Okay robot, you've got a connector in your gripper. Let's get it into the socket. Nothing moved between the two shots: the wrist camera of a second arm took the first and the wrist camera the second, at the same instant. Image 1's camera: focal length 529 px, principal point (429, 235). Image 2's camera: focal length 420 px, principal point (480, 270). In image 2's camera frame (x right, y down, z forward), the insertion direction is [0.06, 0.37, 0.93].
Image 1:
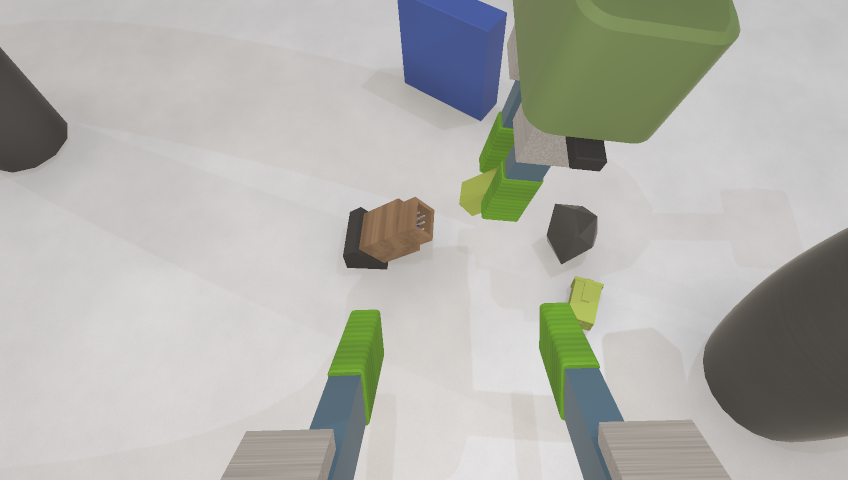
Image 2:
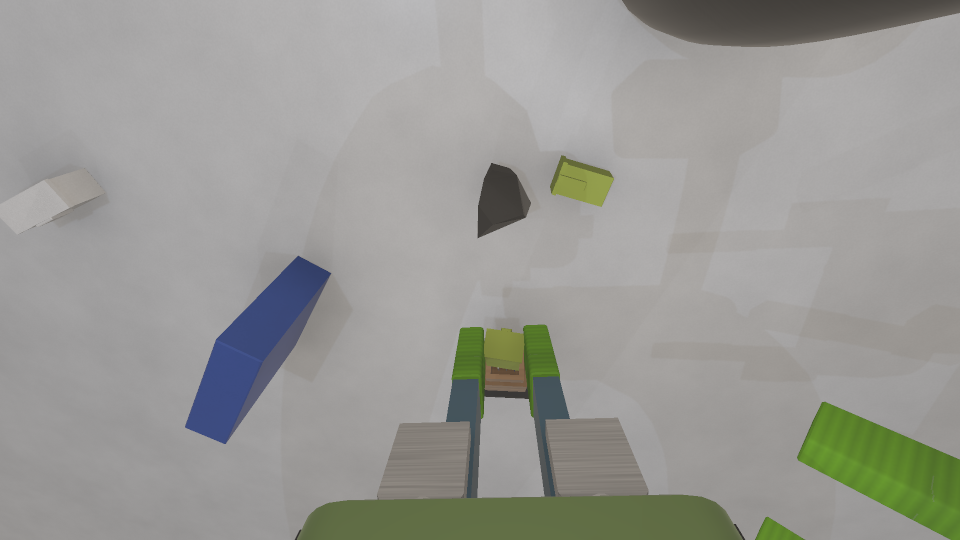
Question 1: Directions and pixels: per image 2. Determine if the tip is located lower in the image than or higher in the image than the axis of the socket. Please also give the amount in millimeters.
lower, 1.5 mm
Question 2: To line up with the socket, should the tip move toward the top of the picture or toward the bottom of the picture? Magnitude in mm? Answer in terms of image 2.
up, 1.5 mm
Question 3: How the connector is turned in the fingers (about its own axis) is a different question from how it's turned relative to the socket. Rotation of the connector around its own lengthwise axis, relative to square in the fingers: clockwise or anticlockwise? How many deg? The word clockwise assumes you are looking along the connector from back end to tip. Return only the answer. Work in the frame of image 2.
clockwise, 11 deg
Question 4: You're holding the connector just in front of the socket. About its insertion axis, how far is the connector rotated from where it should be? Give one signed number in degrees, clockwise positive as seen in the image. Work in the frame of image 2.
+7°
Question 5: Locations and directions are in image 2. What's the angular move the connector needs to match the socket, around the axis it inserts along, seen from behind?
7 degrees counterclockwise
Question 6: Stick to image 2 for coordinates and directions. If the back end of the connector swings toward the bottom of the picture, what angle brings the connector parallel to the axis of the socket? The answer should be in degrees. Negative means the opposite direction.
0
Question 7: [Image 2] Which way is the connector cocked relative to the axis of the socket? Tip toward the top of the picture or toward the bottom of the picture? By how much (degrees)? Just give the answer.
0 deg
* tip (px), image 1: (466, 199)
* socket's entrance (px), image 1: (423, 218)
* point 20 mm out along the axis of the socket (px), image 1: (453, 206)
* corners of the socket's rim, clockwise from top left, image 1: (418, 202), (431, 211), (429, 234), (416, 225)
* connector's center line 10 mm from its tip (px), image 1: (483, 192)
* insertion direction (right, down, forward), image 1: [-0.76, 0.28, 0.58]
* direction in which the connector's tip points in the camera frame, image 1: [-0.76, 0.28, 0.58]
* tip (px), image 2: (504, 356)
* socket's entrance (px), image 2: (505, 363)
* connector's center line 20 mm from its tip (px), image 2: (504, 347)
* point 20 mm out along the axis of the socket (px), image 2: (504, 356)
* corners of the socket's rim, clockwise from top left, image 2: (491, 351), (519, 353), (519, 375), (490, 373)
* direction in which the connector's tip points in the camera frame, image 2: [0.06, 0.37, 0.93]
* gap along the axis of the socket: 29.5 mm
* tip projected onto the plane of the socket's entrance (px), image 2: (505, 366)
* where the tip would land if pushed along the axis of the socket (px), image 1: (422, 217)
